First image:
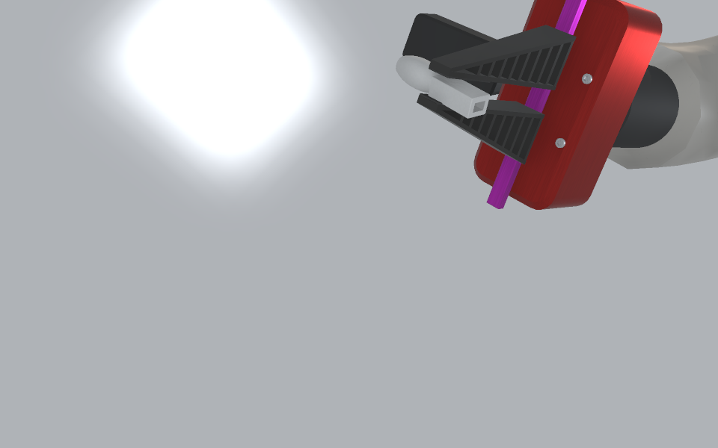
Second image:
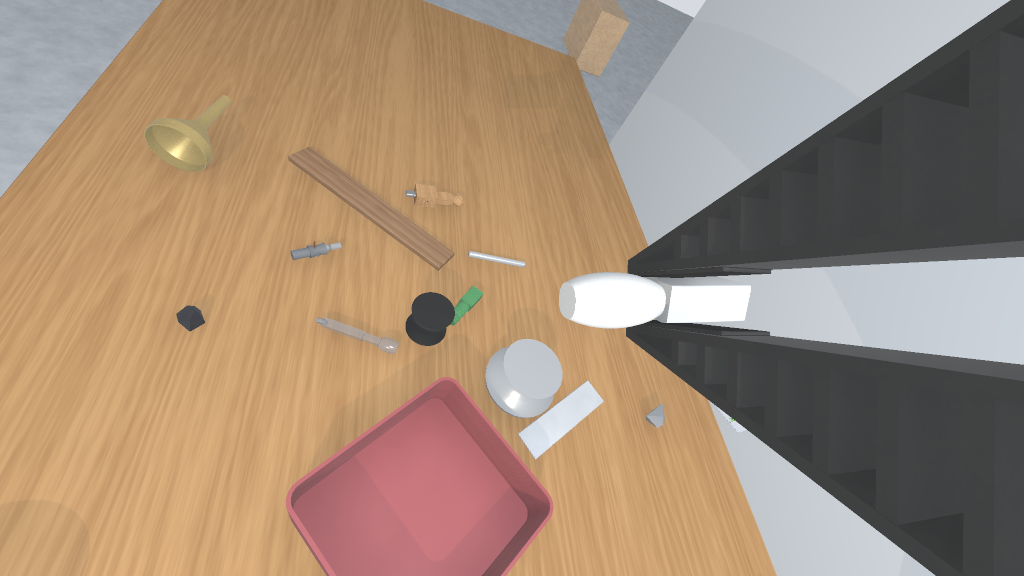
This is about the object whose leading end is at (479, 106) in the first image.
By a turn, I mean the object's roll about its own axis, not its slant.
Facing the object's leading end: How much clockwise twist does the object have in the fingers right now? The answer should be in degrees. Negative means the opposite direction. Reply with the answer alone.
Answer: -14

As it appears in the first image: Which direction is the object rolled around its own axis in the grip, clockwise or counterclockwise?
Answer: Counterclockwise

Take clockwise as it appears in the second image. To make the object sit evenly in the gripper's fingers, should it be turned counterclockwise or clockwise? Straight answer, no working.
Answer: Counterclockwise

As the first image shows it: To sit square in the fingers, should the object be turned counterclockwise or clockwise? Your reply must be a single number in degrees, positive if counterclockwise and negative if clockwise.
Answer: -14
